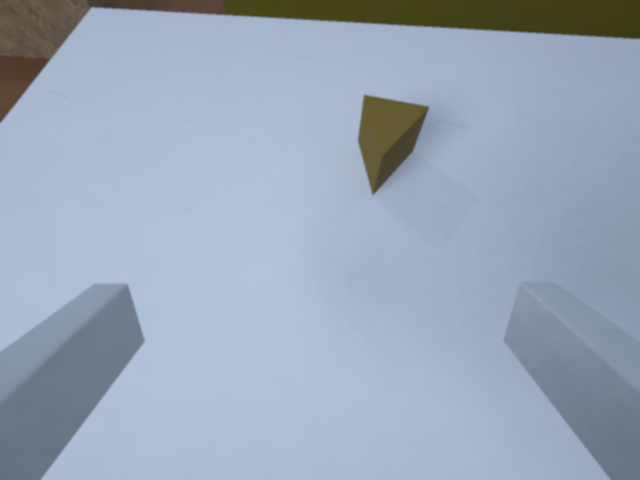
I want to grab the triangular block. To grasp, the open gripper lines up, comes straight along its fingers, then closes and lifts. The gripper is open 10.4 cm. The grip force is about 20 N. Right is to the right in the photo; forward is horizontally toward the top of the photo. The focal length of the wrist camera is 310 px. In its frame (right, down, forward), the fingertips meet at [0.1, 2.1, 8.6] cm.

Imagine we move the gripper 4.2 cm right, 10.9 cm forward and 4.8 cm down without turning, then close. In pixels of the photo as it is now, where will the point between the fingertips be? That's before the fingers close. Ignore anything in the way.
[395, 142]

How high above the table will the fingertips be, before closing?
2.8 cm

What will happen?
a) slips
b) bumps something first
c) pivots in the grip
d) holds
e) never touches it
d
